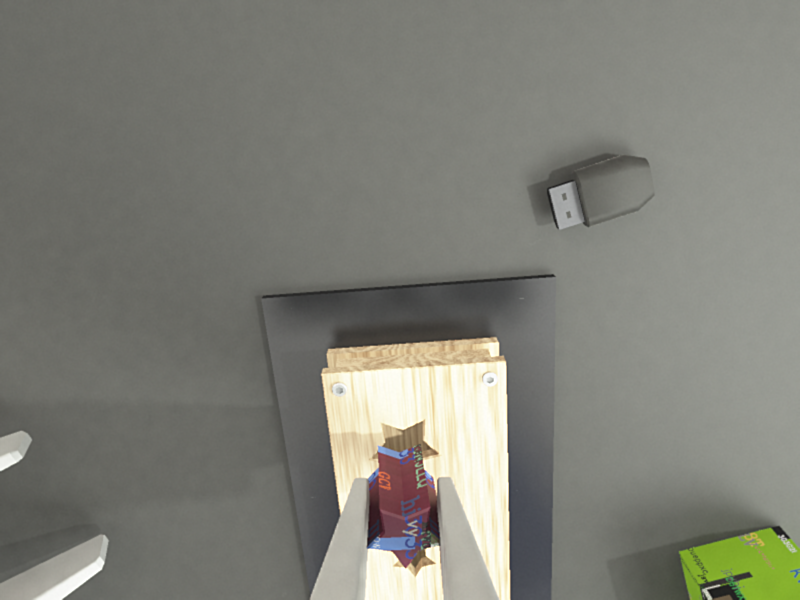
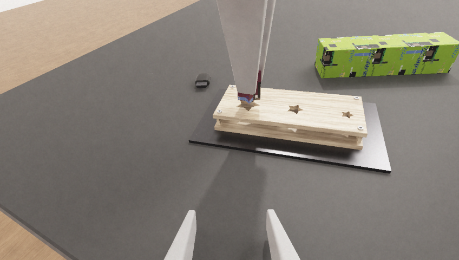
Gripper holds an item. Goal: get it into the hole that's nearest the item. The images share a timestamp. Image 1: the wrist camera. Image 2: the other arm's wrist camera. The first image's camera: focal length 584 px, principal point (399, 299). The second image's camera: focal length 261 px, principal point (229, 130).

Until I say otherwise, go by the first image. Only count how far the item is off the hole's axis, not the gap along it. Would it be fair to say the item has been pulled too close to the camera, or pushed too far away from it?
pushed

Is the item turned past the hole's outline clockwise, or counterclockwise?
clockwise

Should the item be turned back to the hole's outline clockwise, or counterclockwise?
counterclockwise

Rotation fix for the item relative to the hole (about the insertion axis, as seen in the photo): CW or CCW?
CCW

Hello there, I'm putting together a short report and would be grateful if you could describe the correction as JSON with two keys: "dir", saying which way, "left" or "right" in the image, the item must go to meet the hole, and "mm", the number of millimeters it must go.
{"dir": "right", "mm": 2}

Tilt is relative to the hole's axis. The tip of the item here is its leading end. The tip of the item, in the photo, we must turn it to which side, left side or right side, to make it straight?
right

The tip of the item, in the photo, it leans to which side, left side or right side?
left

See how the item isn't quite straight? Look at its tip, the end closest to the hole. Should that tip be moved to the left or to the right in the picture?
Right
